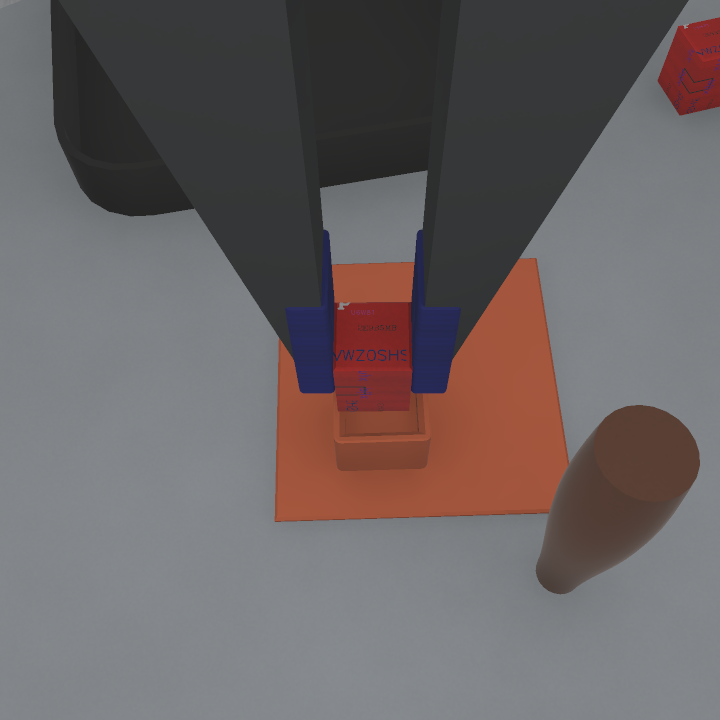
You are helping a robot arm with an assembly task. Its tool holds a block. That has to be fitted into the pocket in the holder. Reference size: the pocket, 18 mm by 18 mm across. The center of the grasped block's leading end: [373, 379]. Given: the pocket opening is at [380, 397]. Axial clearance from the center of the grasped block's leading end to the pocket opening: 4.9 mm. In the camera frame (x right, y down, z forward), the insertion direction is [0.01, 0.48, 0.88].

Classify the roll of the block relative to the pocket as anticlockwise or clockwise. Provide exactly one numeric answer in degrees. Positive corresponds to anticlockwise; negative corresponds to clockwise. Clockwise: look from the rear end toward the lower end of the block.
-2

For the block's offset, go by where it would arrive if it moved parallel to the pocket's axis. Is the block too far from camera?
Yes

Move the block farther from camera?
No

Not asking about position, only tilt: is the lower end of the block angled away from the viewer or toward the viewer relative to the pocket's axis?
Away

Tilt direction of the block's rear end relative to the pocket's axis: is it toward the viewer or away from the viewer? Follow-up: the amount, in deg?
Toward, 3 degrees
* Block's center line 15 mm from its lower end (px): [372, 352]
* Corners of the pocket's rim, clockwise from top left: [344, 366], [414, 364], [419, 429], [345, 431]
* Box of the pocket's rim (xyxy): [344, 364, 419, 431]
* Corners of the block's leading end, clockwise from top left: [341, 351], [405, 350], [406, 409], [340, 409]
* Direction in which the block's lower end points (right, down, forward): [0.02, 0.44, 0.90]
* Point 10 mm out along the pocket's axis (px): [381, 378]
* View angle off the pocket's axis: 26 degrees
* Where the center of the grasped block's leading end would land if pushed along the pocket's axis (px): [373, 388]
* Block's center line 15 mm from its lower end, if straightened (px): [373, 349]
